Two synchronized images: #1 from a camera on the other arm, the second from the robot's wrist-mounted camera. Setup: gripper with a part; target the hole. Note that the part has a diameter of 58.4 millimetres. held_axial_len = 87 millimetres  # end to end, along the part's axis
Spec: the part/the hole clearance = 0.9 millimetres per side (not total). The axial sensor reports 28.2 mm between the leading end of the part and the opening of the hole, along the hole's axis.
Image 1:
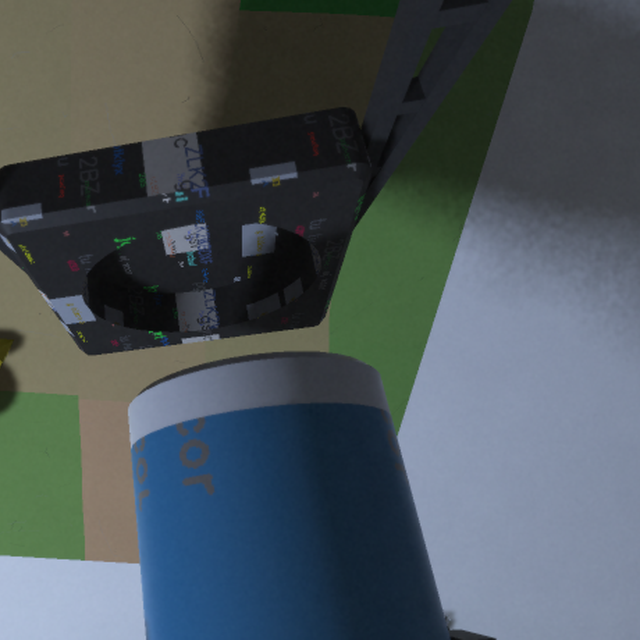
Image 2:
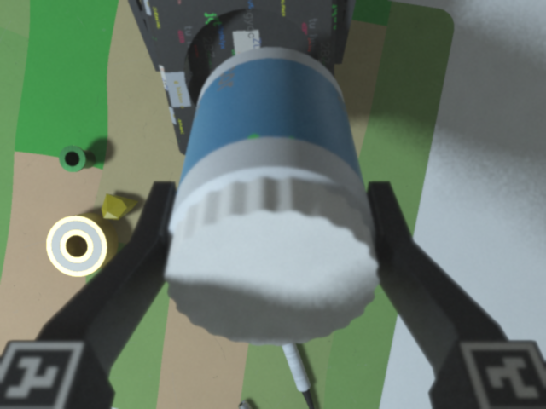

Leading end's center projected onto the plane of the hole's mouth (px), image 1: (232, 286)
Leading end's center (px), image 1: (249, 392)
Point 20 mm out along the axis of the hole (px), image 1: (209, 360)
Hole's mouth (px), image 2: (252, 78)
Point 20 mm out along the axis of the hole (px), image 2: (250, 100)
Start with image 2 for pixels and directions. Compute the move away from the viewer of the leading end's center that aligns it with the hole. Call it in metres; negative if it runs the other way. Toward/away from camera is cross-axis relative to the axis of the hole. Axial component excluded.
-0.0018
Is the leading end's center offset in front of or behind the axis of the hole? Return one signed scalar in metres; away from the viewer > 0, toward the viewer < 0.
0.0018
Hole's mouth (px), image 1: (199, 286)
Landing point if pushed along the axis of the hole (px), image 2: (271, 82)
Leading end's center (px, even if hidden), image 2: (271, 116)
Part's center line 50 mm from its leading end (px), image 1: (289, 629)
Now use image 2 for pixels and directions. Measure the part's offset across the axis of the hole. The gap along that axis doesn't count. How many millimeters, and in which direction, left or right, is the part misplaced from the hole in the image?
8.5 mm, right
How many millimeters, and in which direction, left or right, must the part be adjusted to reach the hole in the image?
8.5 mm, left
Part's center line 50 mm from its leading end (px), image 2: (271, 197)
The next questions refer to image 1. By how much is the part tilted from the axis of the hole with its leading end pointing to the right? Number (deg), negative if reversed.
0
